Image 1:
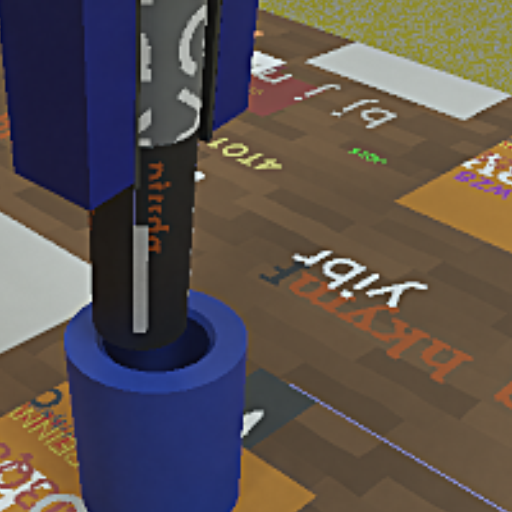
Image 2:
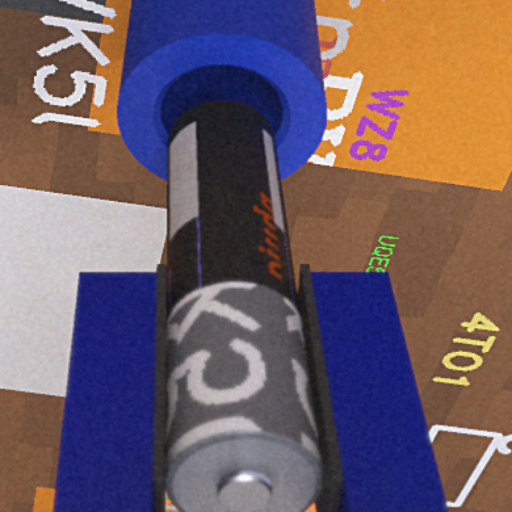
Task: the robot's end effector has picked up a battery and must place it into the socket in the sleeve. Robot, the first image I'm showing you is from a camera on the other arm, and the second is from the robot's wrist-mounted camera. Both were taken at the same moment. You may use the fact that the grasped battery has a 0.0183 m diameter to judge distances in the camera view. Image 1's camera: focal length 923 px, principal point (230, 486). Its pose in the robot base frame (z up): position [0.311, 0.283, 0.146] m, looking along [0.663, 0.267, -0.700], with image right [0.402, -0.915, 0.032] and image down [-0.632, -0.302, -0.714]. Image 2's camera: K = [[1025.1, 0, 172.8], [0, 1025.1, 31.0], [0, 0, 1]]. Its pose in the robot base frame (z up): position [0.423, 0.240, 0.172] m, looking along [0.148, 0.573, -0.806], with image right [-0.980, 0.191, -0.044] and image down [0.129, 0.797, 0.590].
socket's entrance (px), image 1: (156, 335)
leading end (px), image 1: (140, 320)
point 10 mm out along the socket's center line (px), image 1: (154, 291)
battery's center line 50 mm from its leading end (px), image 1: (143, 65)
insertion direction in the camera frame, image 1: [-0.03, 0.71, 0.70]
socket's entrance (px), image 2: (221, 118)
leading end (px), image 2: (221, 143)
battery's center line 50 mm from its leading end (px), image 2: (237, 380)
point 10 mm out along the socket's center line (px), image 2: (221, 159)
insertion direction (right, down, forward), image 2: [0.04, -0.59, 0.81]
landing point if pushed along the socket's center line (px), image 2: (221, 135)
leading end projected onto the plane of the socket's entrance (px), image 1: (140, 328)
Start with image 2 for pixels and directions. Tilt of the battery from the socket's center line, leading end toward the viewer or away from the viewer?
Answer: away
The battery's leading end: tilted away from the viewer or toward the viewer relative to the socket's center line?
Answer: away
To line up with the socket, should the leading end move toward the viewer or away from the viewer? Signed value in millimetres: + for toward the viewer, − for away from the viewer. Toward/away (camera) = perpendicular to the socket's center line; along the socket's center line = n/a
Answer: +3.9
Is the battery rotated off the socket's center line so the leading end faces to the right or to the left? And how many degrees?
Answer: left, 2.6 degrees
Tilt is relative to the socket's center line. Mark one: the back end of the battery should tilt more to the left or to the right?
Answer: left
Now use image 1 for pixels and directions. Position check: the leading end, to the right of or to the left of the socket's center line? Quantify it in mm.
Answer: left, 3.0 mm
